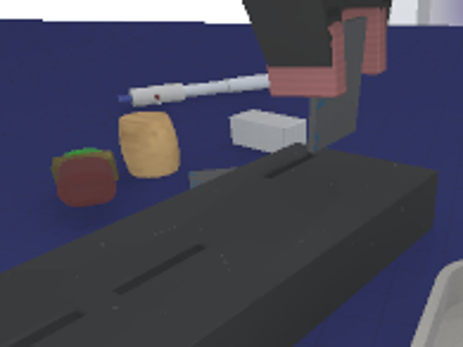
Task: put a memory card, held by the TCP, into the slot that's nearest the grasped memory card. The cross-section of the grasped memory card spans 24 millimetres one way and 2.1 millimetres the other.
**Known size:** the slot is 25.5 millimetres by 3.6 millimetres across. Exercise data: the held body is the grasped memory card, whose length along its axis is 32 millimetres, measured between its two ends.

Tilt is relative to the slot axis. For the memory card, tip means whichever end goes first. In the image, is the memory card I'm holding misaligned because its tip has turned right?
No
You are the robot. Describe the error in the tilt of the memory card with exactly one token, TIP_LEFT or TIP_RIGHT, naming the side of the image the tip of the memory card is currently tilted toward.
TIP_LEFT
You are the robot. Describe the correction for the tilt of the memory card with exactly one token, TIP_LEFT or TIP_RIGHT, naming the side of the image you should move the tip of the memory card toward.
TIP_RIGHT
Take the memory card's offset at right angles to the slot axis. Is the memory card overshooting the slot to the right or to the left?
right
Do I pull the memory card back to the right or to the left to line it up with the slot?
left
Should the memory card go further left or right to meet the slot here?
left
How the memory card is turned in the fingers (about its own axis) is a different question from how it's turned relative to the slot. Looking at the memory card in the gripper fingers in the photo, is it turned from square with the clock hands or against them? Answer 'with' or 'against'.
with
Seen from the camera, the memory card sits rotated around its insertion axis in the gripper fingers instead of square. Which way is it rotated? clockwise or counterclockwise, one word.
clockwise
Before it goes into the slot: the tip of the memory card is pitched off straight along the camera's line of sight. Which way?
Away from the lens
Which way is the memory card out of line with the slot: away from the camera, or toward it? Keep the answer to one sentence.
It is out of line toward the camera.
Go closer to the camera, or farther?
Farther.
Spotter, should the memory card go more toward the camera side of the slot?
No
